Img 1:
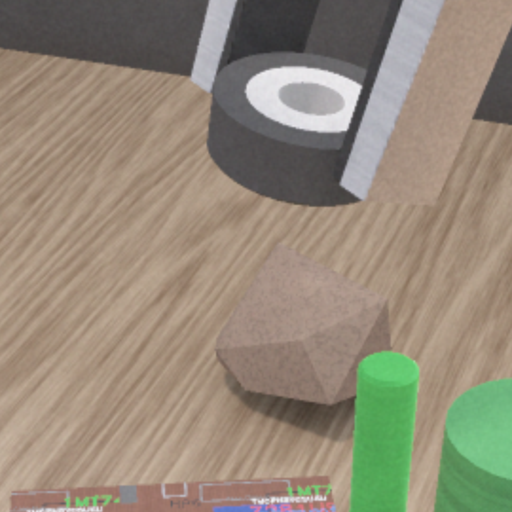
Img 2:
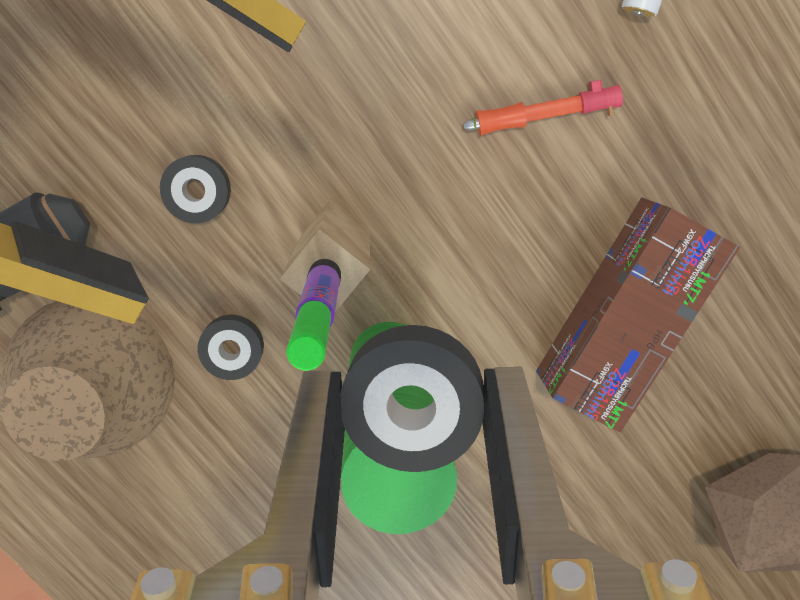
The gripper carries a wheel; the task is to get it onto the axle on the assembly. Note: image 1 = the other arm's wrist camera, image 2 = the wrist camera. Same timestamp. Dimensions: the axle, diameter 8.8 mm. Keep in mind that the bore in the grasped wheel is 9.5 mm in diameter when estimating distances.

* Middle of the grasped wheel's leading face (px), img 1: (301, 157)
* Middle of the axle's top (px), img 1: (388, 366)
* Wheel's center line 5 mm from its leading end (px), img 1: (306, 126)
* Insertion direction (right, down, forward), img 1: [-0.01, 0.77, 0.64]
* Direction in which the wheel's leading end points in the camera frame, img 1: [-0.13, 0.71, 0.69]
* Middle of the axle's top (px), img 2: (305, 353)
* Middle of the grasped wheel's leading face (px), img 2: (414, 388)
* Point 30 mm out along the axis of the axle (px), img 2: (293, 402)
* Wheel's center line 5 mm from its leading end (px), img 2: (412, 398)
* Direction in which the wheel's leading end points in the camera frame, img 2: [0.09, -0.32, 0.94]
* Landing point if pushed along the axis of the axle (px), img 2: (409, 353)
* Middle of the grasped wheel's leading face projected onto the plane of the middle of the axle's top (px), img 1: (298, 294)
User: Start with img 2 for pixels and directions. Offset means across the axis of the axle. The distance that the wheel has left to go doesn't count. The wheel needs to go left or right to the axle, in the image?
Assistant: Left
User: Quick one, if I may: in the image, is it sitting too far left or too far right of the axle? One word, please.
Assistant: right
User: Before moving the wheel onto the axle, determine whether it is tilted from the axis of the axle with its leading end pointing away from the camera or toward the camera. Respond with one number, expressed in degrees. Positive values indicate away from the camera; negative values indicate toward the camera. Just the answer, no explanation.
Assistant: -4
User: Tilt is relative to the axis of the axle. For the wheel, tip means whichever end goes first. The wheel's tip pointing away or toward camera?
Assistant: toward
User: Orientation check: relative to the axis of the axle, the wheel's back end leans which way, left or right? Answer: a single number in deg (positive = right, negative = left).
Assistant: -7
